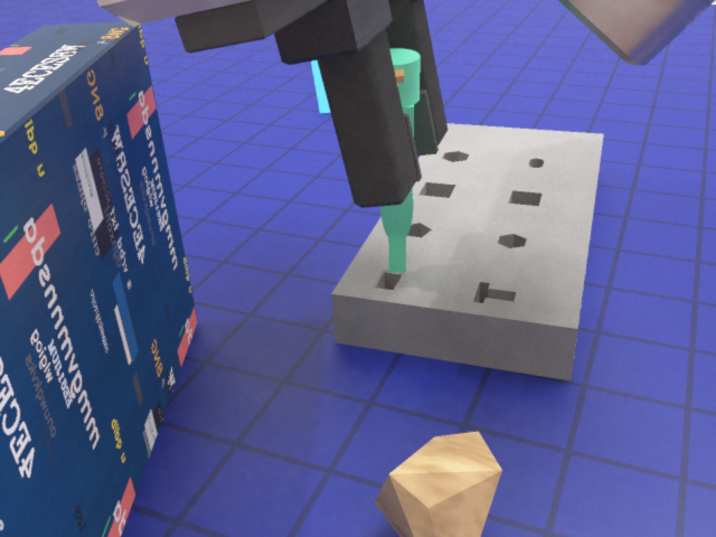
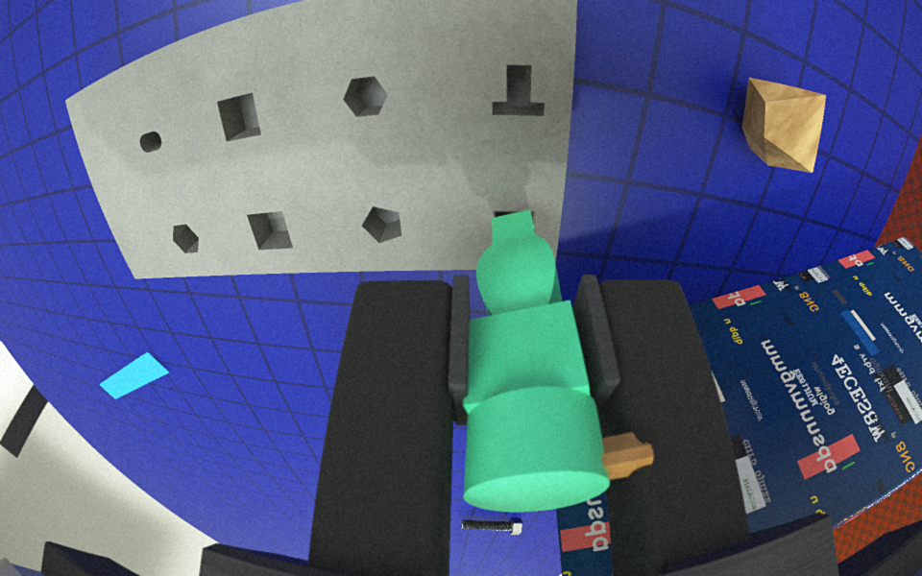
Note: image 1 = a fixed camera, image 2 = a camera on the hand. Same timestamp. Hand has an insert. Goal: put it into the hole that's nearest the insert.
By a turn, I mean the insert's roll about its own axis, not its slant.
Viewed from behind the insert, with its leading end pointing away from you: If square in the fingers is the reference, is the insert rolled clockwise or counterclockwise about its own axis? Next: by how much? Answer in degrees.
15 degrees counterclockwise
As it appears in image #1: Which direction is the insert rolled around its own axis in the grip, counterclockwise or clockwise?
Counterclockwise
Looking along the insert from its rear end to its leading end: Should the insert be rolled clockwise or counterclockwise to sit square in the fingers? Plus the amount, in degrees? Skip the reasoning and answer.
15 degrees clockwise
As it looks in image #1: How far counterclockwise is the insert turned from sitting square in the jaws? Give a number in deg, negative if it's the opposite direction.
15
